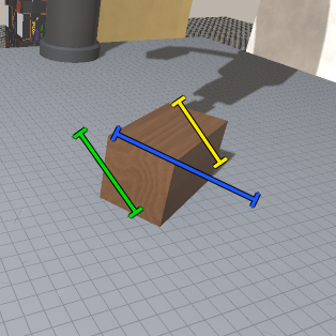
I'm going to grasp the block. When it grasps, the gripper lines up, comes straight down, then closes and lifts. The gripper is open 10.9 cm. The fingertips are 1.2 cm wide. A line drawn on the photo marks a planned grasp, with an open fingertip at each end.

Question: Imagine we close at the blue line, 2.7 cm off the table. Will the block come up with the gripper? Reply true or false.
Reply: true
